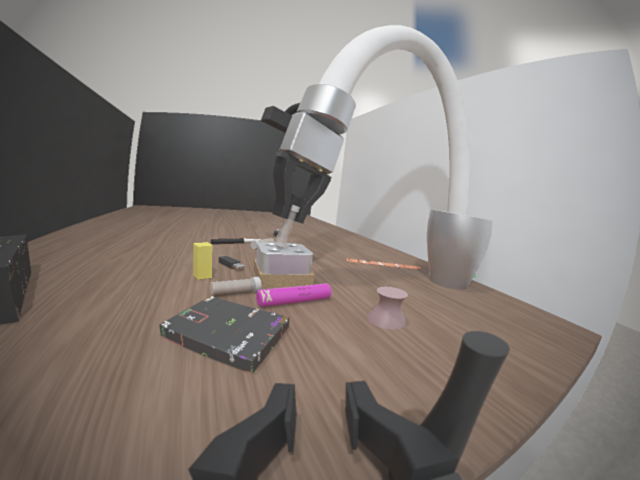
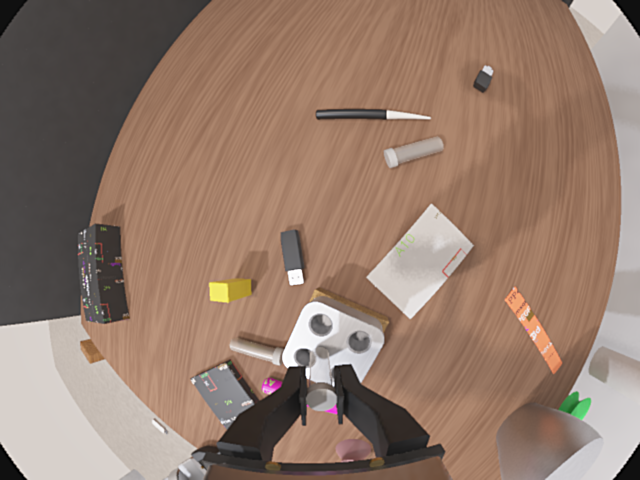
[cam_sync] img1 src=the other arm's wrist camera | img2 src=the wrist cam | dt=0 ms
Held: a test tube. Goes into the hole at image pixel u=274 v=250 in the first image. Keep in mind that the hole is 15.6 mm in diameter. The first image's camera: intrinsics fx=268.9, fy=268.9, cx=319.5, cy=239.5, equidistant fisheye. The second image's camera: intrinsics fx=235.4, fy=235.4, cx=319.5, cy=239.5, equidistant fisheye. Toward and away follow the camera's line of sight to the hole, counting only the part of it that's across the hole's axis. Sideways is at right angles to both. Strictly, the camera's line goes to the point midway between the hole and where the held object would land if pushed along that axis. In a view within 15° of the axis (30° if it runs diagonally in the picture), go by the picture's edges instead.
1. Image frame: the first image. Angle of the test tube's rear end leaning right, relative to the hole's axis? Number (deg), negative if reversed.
13
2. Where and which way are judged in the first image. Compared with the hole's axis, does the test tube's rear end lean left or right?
right
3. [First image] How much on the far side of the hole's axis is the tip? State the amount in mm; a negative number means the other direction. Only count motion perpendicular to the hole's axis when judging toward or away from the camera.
11.4
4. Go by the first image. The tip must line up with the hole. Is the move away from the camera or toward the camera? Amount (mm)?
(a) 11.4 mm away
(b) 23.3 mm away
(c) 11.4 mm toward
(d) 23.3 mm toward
c
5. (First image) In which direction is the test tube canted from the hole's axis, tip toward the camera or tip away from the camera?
toward
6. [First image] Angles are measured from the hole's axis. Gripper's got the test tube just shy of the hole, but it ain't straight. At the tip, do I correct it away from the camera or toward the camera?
Away
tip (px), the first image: [279, 246]
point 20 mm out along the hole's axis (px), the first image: [275, 233]
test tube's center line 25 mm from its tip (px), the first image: [286, 227]
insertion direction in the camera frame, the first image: [-0.11, 0.98, 0.18]
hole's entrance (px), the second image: [304, 358]
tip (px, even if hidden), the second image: [319, 354]
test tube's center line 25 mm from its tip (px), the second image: [320, 372]
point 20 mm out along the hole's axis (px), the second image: [297, 369]
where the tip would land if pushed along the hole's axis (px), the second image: [320, 353]
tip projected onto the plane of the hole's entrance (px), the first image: [279, 248]
